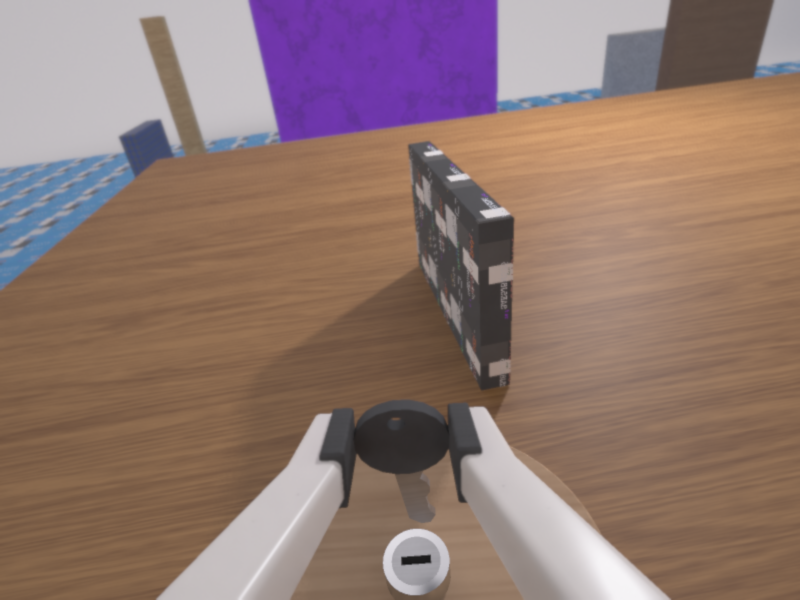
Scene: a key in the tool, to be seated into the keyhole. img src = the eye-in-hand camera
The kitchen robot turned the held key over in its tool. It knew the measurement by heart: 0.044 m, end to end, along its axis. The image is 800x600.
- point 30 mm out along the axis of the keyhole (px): (406, 494)
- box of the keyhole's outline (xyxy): [401, 554, 431, 565]

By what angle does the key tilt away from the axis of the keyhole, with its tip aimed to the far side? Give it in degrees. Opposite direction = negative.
1

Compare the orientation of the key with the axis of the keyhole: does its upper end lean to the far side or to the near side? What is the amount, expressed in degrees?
near side, 1 degree

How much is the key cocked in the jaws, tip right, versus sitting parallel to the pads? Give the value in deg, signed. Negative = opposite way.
9
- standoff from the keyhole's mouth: 16.2 mm

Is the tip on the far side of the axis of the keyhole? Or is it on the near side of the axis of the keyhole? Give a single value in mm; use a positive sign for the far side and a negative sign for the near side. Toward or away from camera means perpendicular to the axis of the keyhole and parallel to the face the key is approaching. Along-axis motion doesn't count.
1.5

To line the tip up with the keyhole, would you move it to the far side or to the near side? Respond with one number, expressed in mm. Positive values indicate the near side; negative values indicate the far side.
1.5
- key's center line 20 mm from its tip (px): (412, 473)
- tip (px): (425, 519)
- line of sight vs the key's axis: 33 degrees
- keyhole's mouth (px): (416, 560)

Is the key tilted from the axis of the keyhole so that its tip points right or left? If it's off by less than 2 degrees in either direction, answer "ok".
right

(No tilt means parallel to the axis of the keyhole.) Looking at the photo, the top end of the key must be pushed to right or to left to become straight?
right
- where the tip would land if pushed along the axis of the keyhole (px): (430, 552)
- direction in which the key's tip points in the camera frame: [0.20, 0.82, 0.54]
